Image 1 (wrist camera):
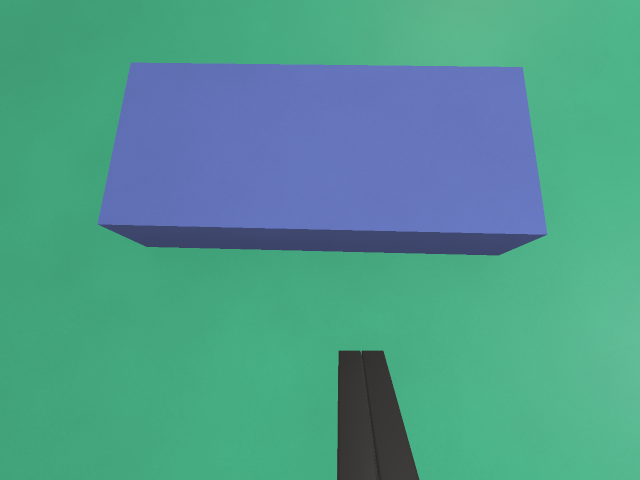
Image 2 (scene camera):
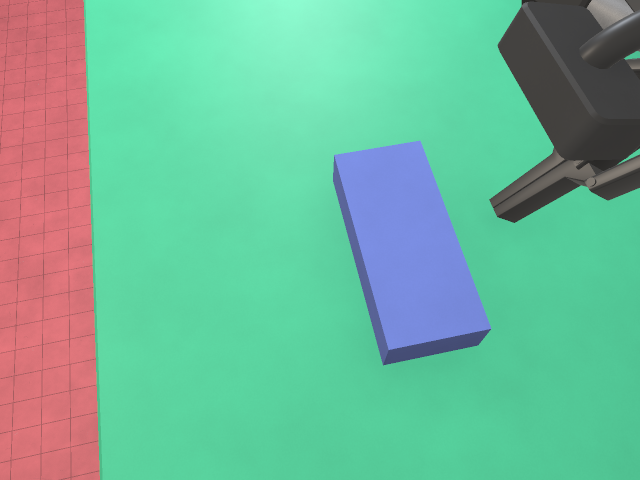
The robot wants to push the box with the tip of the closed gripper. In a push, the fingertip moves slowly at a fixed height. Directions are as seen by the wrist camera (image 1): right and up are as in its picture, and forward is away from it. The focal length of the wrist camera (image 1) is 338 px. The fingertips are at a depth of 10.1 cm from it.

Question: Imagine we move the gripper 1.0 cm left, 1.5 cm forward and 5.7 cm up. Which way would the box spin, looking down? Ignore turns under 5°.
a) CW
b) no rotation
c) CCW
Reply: b
